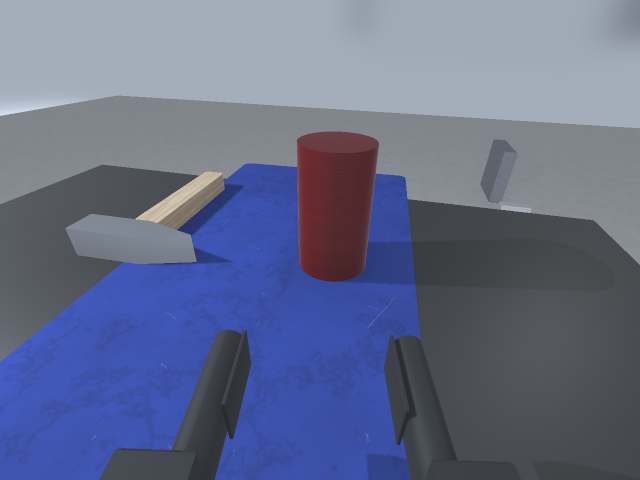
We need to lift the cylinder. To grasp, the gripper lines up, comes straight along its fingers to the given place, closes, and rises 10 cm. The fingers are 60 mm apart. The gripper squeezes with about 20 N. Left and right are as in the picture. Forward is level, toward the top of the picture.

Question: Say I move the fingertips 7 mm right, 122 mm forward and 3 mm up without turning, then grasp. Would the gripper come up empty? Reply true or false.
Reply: true

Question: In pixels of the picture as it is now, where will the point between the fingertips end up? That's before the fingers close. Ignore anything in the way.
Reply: (328, 215)

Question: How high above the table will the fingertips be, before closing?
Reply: 58 mm

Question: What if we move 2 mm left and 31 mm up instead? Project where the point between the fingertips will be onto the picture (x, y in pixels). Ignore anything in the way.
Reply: (313, 296)

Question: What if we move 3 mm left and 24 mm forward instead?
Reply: (312, 310)
